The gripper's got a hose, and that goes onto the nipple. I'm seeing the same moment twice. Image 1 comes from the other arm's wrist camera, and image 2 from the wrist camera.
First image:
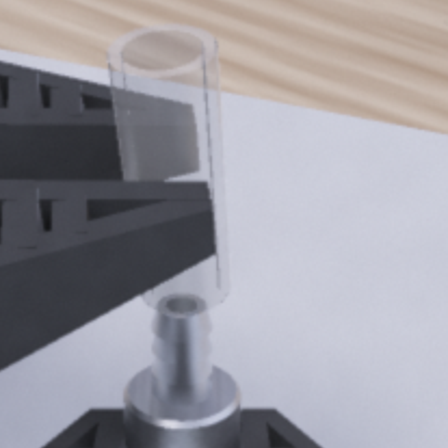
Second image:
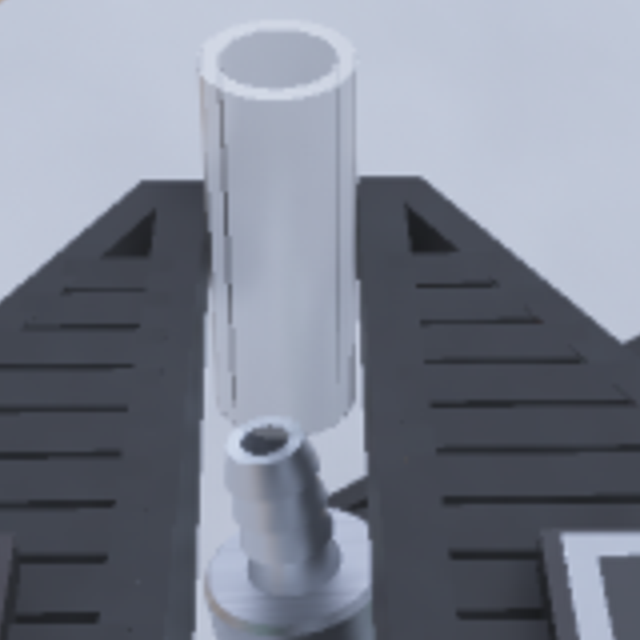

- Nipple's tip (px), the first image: (181, 305)
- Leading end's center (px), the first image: (185, 287)
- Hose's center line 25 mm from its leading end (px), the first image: (166, 90)
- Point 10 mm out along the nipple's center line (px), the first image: (180, 229)
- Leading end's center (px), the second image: (285, 394)
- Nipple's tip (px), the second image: (264, 440)
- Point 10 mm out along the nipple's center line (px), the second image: (239, 332)
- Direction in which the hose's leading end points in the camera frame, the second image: [0.03, 0.84, 0.55]
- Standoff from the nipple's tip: 4 mm
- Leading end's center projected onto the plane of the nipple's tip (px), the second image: (294, 433)
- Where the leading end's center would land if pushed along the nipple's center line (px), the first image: (185, 314)
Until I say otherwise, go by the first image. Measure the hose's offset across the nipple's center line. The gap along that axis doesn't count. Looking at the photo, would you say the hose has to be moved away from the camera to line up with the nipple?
Yes
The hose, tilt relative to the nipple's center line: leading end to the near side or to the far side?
Far side
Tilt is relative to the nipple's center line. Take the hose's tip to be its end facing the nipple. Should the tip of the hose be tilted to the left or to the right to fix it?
The tip should be tilted to the left.
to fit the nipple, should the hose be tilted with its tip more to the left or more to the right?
left
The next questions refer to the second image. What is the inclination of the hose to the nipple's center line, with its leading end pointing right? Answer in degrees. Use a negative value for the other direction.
-9
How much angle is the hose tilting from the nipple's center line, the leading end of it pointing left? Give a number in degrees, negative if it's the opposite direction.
9
